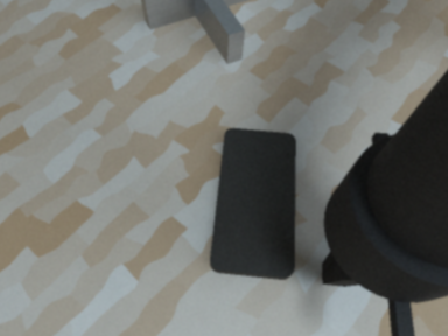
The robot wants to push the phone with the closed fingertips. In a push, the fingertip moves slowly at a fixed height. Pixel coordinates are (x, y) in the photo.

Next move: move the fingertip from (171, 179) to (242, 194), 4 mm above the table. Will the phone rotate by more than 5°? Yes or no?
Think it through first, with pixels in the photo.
In the photo, it goes mostly right.
The center of mass is at (255, 197).
The push's line passes through the center of mass.
Pushing right, through the center of mass, slides it with almost no turn.
Answer: No
